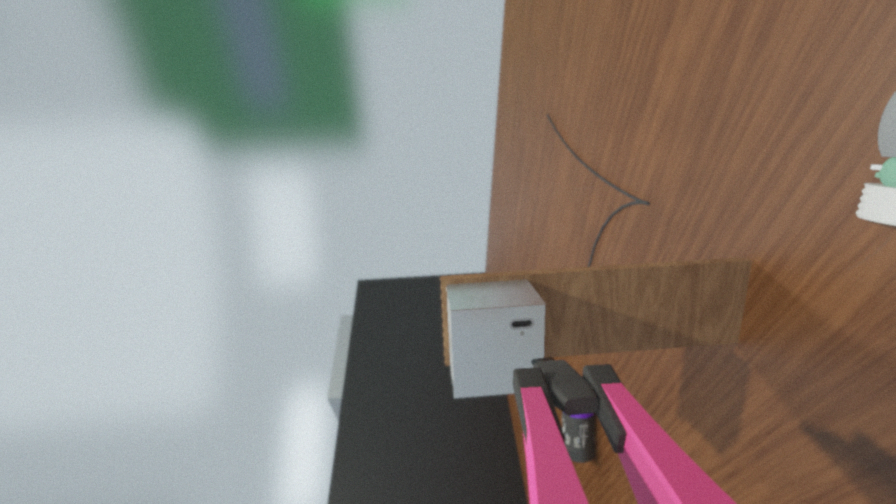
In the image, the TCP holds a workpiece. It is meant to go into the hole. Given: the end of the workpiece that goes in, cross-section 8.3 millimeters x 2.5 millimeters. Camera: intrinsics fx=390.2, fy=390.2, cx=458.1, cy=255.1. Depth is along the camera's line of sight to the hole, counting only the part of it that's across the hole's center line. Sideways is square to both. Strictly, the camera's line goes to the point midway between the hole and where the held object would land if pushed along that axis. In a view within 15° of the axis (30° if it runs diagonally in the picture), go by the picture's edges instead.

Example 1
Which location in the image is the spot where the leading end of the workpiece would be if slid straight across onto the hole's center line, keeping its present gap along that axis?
(542, 361)

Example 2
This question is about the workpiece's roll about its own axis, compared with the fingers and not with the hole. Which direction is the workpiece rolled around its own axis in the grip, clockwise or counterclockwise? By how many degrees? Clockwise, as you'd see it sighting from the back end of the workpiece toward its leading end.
1° counterclockwise

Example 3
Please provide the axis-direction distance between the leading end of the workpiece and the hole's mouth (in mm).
30

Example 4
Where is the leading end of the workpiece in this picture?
(542, 360)

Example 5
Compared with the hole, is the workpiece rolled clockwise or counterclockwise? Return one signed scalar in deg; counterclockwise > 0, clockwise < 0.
0

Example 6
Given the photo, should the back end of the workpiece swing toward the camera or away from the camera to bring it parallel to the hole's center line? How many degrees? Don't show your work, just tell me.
6° away

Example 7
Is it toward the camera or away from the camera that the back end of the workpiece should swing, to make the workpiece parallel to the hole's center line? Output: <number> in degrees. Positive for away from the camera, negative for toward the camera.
6

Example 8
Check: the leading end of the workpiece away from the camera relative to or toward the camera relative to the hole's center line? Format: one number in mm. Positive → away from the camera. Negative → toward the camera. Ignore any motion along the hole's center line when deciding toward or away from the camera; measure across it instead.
0

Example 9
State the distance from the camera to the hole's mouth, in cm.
16.8 cm

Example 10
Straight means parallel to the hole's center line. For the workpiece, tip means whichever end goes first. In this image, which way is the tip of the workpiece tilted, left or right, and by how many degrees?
Left, 6 degrees

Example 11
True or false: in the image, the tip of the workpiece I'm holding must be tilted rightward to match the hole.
True

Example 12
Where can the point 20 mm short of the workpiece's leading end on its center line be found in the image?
(565, 387)

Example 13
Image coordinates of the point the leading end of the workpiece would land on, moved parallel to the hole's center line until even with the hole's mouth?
(522, 323)
